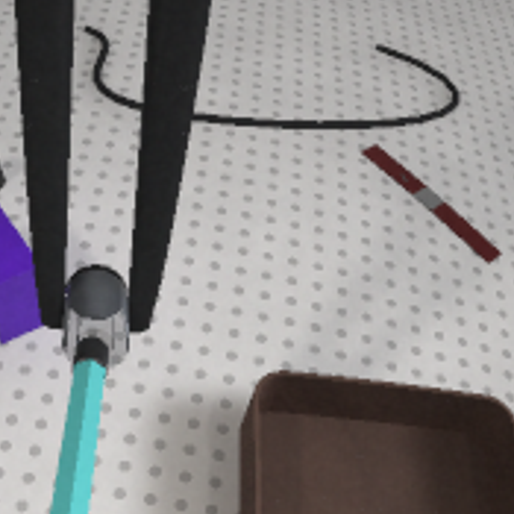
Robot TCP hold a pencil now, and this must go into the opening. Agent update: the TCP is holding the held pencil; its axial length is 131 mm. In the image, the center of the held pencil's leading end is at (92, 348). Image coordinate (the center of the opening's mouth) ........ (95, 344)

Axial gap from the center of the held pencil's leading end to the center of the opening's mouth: 0 mm
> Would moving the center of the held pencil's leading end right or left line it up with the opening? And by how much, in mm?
1 mm right
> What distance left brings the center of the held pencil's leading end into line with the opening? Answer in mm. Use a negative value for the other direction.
-1
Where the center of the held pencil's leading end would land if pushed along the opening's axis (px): (92, 347)
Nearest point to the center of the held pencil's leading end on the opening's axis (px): (95, 345)
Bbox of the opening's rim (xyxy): [76, 328, 114, 359]
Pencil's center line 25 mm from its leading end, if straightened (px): (91, 398)
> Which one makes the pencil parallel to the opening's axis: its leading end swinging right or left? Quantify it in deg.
4 degrees left
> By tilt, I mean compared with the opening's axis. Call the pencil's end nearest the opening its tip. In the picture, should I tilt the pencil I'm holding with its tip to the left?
Yes
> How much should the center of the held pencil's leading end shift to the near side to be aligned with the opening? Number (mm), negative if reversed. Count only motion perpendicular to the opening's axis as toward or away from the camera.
1
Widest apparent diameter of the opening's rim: 38 px
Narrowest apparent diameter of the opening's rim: 31 px
